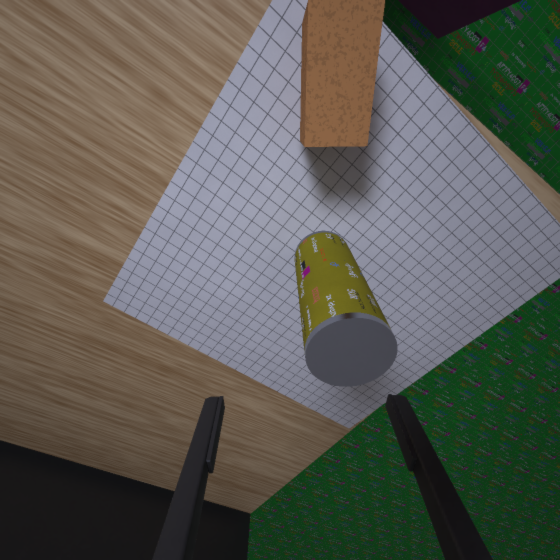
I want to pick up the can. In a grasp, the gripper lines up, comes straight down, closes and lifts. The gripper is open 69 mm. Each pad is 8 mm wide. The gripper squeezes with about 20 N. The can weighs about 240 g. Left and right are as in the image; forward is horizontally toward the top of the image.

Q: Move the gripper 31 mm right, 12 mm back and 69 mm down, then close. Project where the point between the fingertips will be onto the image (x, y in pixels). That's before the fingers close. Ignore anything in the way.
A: [343, 322]

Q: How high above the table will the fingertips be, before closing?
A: 108 mm

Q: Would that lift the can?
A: Yes

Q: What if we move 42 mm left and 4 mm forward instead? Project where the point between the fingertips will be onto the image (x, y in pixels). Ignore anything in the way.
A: [205, 394]

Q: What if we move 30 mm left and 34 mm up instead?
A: [220, 488]
